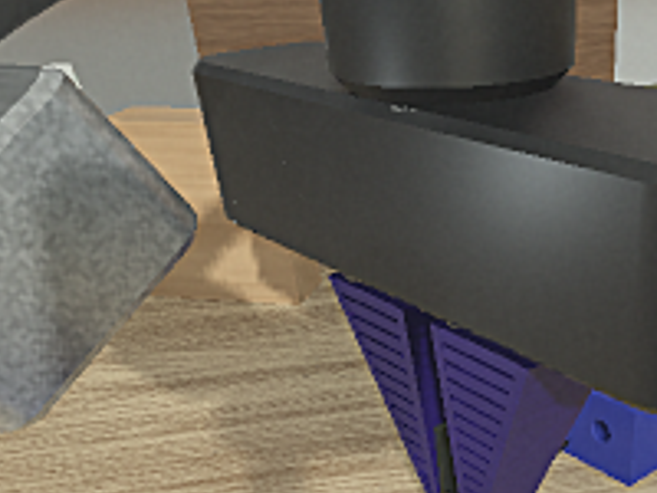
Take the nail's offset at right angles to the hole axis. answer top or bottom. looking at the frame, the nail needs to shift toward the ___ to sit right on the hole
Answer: bottom
